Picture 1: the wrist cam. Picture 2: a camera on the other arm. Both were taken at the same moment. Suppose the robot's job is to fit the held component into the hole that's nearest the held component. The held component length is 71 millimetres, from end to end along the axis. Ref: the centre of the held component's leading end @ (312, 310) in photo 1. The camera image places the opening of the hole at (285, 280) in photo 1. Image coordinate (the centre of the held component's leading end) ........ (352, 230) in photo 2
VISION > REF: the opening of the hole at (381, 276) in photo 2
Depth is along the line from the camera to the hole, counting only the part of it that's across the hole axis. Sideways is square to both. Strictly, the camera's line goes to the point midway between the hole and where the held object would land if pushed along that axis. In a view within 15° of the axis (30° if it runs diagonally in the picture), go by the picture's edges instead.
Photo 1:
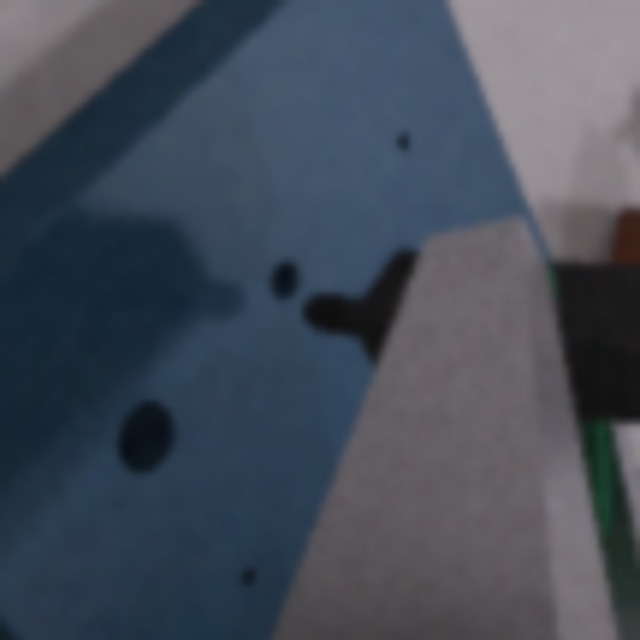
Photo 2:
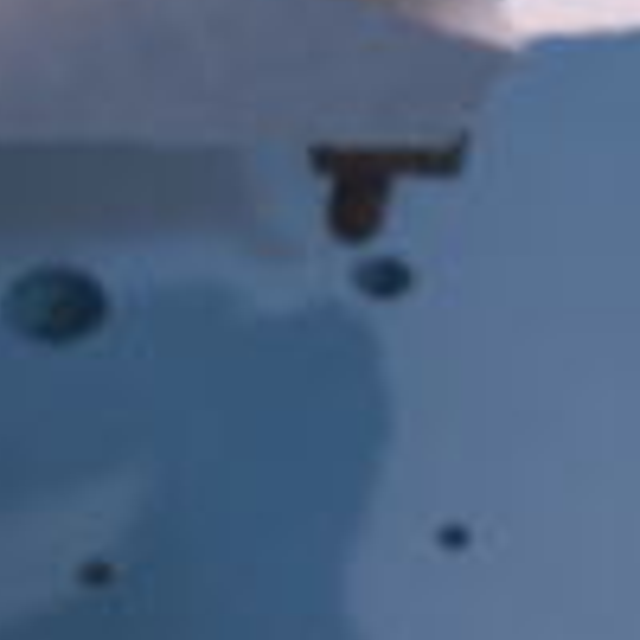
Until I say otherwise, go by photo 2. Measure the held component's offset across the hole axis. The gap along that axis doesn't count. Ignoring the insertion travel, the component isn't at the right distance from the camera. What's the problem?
It's too close to the camera.
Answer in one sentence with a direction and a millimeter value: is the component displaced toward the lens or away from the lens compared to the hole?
It is displaced 1.1 mm toward the lens.
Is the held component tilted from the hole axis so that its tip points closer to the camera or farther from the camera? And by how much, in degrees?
3.3° closer
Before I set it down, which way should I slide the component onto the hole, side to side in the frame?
Right
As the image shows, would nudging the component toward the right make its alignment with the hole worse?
No
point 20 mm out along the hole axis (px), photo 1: (435, 316)
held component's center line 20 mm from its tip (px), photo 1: (475, 331)
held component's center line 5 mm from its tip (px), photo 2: (362, 180)
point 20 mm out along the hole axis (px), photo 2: (404, 79)
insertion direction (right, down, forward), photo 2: [-0.05, 0.76, 0.65]
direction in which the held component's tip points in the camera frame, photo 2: [-0.13, 0.78, 0.61]
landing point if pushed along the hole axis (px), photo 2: (346, 283)
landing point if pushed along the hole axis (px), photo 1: (272, 299)
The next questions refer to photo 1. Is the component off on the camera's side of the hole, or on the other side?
the camera's side
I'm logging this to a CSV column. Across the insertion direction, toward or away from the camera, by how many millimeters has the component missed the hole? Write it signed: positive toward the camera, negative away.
1.3
